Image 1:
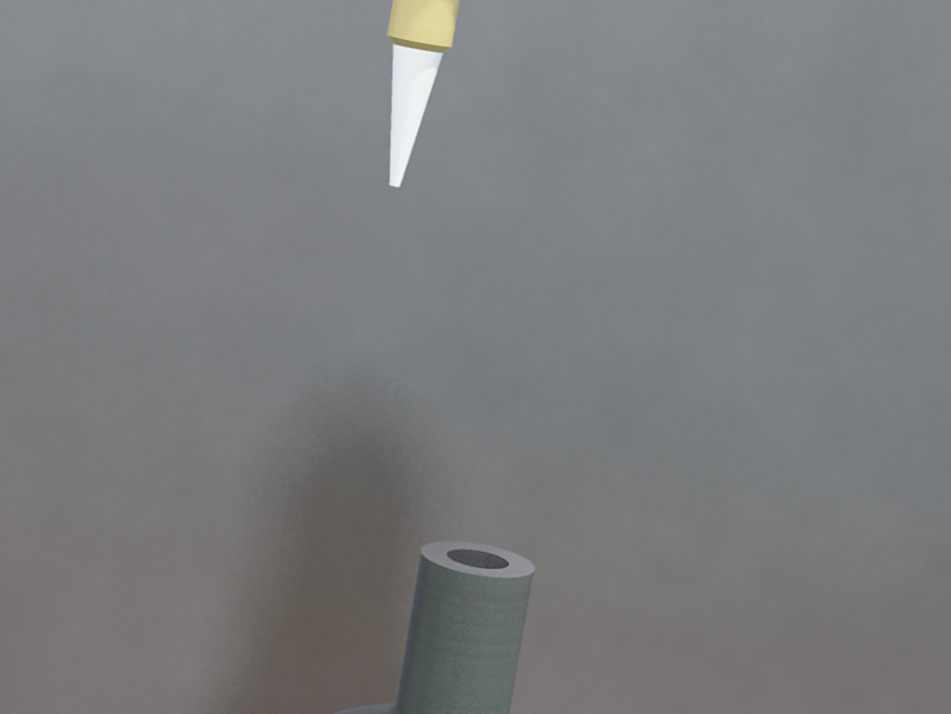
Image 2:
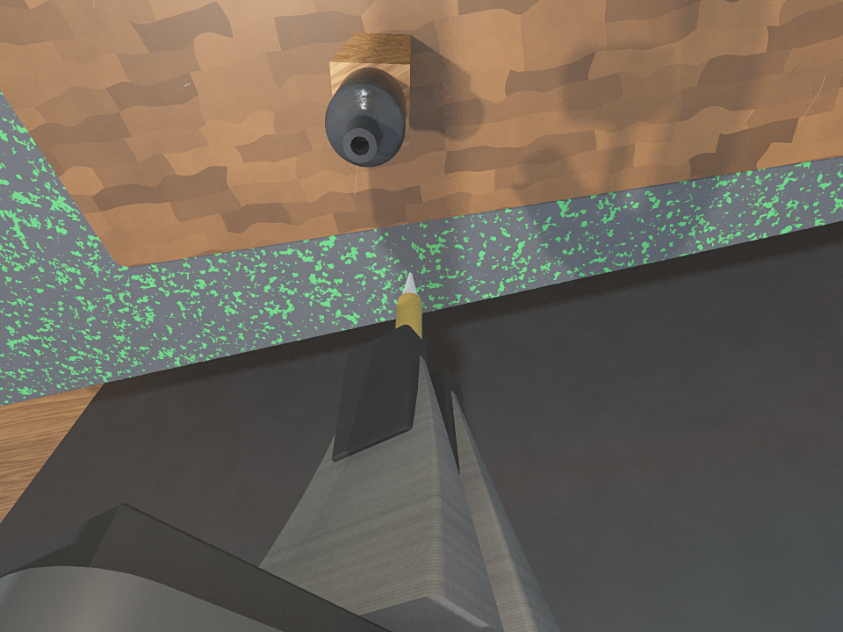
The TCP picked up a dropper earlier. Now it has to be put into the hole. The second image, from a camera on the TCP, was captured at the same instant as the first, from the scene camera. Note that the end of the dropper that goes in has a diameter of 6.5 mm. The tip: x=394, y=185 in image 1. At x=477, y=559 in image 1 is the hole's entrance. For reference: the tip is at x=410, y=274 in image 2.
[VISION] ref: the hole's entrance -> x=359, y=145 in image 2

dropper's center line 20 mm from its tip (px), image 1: x=420, y=33
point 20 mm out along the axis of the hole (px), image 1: x=506, y=392
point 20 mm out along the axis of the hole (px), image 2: x=354, y=163
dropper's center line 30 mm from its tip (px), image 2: x=408, y=321
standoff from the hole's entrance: 37.9 mm
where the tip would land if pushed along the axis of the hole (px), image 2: x=410, y=228
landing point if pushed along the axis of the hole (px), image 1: x=350, y=463
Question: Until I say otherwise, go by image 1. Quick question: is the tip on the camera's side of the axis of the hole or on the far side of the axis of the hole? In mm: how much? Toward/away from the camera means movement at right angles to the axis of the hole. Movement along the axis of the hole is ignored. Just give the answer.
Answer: far side, 37.0 mm
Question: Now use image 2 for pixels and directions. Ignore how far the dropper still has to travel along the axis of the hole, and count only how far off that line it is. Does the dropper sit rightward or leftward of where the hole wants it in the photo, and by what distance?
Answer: Rightward, 24.8 mm
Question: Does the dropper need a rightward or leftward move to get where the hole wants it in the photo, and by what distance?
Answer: Leftward, 24.8 mm
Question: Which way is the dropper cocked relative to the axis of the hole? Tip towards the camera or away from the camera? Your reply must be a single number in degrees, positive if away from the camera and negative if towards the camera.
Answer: 1
